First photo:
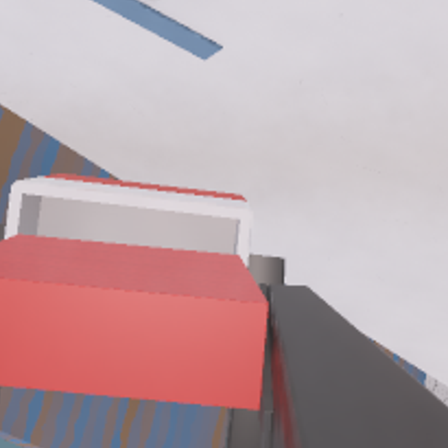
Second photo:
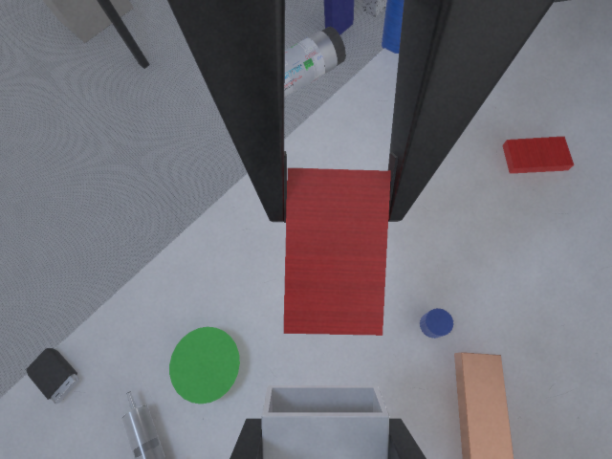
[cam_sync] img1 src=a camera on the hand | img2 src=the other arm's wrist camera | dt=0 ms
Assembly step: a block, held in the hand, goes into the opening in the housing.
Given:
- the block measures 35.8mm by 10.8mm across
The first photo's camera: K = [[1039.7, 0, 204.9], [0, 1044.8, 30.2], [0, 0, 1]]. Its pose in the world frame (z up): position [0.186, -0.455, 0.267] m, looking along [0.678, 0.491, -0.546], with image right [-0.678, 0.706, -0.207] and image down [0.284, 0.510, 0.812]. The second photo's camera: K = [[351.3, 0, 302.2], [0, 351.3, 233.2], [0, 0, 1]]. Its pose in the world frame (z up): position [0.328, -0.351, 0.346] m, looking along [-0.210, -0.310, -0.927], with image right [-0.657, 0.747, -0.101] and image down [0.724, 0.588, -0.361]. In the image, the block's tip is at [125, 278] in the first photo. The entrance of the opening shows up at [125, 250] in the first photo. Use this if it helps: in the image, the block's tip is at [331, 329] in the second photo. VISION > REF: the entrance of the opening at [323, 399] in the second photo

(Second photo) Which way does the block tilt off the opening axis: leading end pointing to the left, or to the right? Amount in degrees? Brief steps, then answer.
Leading end at [331, 329]
50 mm back along its center line: [336, 194]
If it were straight, that would be at [332, 194]
The difference has a component of 3.8 px to the right
At about 2.78 px/mm, that's 3.8 / 2.78 = 1.4 mm
Its rear end leans asin(1.4 / 50) = 2° that way, so its leading end points to the left
=> 2° left
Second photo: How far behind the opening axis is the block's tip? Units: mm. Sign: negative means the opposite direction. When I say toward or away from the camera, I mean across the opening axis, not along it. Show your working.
Leading end at [331, 329], opening at [323, 399]
Gap along the axis ≈ 28.6 mm
Pushed straight in, it lands at [330, 401]
Its miss has a component of 1.7 px toward the viewer
Scale that way ≈ 1.5 px/mm
Offset = 1.7 / 1.5 = 1.1 mm
=> -1.1
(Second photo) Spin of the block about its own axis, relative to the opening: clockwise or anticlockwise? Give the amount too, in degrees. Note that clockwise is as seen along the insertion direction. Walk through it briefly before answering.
Across its leading end, its midline runs from [283, 328] to [379, 330]
Matched to the opening, that would run from [283, 327] to [379, 330]
So it's rolled about 1° anticlockwise
=> 1° anticlockwise
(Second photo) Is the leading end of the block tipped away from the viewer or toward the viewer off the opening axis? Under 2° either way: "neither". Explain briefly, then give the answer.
If it were straight, the block would be seen about 69° from end-on
It's seen about 70° from end-on
Its rear end leans 70 - 69 = 1° away from the viewer, so its leading end points toward the viewer
=> neither
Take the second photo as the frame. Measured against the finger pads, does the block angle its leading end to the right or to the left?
left
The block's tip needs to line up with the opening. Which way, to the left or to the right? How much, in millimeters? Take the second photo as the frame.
2.7 mm left
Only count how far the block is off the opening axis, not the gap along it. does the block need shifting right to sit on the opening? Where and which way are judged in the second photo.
no
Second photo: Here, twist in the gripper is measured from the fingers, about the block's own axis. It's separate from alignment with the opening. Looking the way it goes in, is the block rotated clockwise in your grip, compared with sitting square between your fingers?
Yes
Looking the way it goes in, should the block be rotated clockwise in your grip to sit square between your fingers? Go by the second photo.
No
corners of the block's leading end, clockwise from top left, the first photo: [17, 233], [239, 254], [233, 323], [9, 302]
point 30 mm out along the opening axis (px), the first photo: [109, 269]
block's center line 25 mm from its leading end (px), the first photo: [114, 298]
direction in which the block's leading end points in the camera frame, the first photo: [-0.02, 0.13, 0.99]
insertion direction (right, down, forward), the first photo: [0.01, 0.11, 0.99]
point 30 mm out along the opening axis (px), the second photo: [324, 324]
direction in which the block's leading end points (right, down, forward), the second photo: [-0.03, 1.00, 0.08]
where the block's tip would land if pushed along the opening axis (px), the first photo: [138, 259]
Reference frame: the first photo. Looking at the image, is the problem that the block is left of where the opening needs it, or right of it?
It's right of it.
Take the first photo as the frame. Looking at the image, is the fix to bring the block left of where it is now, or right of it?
The fix is to bring it left.
